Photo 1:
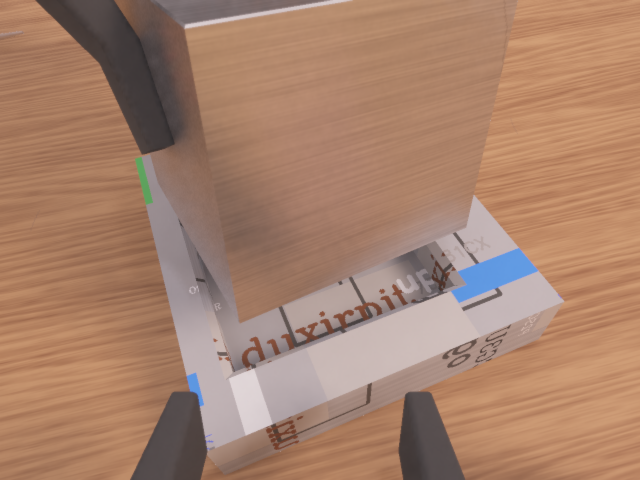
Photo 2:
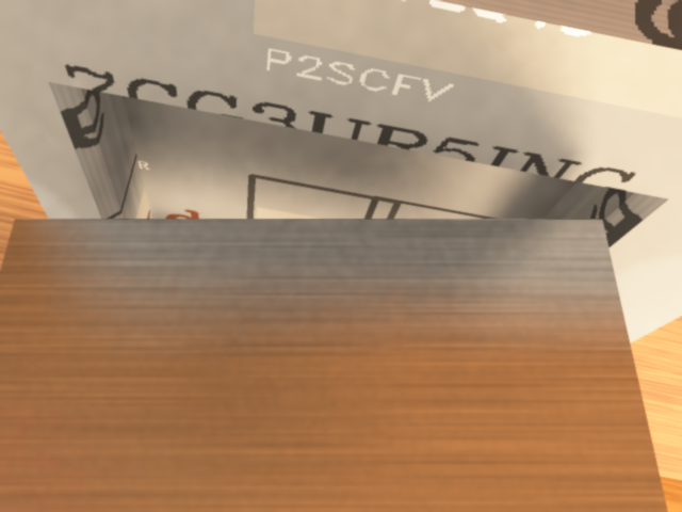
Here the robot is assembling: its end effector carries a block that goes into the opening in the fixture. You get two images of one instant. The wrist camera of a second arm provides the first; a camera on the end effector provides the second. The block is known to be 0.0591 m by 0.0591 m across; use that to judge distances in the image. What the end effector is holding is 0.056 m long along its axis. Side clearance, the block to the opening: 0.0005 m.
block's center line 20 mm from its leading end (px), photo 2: (313, 496)

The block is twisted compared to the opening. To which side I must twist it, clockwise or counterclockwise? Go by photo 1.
Clockwise
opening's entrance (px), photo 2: (330, 257)
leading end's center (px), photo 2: (316, 344)
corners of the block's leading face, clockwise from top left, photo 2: (15, 216), (601, 216), (498, 421), (144, 421)

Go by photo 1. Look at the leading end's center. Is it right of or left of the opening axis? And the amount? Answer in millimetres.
left, 0.1 mm
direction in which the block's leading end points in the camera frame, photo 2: [0.00, -0.85, 0.53]

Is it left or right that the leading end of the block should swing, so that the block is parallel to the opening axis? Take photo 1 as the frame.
right

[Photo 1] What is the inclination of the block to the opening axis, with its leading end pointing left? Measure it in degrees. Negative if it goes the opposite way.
3
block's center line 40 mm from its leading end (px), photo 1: (293, 47)
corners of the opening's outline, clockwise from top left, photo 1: (178, 197), (357, 141), (455, 281), (231, 369)
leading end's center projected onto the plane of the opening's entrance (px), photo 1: (304, 235)
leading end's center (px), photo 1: (301, 204)
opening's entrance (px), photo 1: (305, 235)
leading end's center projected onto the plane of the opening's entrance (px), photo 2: (329, 256)

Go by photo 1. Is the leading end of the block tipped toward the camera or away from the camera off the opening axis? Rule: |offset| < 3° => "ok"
toward

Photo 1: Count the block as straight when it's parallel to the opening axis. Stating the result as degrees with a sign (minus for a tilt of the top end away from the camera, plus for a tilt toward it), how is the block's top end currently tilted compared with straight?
-12°
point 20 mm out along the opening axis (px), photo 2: (309, 397)
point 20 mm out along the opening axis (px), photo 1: (299, 185)

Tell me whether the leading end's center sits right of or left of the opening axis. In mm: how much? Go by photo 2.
left, 0.1 mm

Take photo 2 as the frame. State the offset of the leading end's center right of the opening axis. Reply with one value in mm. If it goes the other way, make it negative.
-0.1
